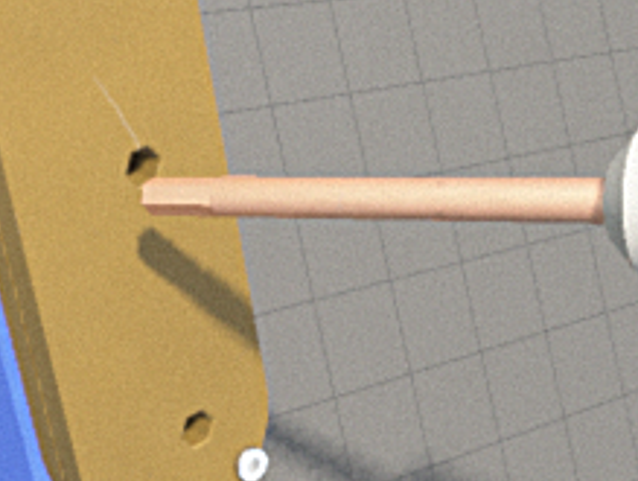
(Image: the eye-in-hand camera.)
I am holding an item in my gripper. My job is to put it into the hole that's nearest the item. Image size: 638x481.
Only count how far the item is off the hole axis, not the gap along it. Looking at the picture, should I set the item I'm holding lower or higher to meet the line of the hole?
higher
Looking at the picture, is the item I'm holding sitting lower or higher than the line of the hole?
lower
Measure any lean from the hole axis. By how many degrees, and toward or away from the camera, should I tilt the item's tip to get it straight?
13 degrees, away from the camera.
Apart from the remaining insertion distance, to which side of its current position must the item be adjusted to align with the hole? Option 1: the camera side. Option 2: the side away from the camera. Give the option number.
2
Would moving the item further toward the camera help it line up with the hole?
No
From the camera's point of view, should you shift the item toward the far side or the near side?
The far side
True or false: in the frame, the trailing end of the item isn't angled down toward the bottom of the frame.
True
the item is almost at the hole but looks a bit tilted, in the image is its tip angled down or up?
its tip is angled down.
